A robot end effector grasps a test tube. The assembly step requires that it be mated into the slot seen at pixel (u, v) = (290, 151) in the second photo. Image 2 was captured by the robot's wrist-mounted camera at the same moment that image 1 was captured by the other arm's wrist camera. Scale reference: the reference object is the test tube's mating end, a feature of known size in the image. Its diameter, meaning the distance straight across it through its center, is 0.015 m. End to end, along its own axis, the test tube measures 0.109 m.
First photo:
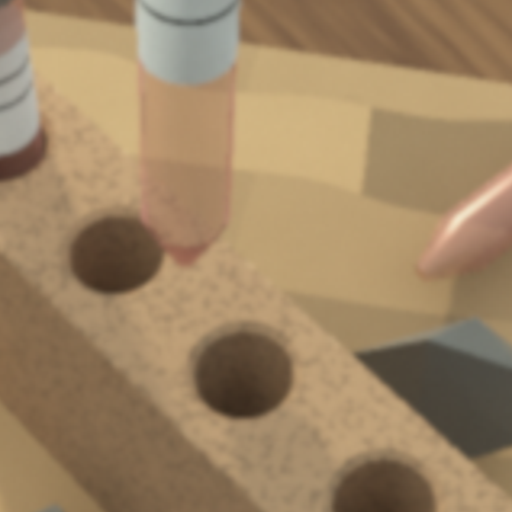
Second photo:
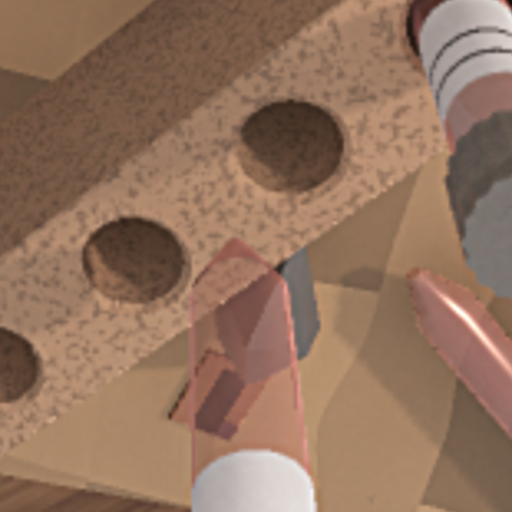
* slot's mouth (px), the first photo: [116, 250]
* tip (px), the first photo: [185, 259]
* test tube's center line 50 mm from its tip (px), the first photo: [187, 66]
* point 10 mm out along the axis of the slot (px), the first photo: [113, 218]
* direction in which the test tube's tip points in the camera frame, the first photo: [-0.09, 0.71, 0.70]
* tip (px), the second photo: [235, 247]
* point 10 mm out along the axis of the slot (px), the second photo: [292, 182]
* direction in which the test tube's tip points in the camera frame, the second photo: [-0.06, -0.48, 0.87]
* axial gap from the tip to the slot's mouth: 9.2 mm
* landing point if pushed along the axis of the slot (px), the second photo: [235, 217]
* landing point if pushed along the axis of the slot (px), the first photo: [186, 287]
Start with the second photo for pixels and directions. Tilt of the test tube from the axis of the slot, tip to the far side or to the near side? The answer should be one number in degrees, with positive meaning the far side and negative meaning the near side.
-2
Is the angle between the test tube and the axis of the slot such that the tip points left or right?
left
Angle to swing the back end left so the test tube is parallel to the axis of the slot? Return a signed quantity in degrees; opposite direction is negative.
2
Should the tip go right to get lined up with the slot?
yes
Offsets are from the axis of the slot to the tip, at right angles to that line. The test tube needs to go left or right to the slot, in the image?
Right
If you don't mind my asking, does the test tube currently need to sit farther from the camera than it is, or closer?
closer
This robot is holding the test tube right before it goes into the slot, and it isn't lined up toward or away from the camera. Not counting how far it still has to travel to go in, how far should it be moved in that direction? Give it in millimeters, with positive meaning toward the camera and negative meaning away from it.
+12.2 mm
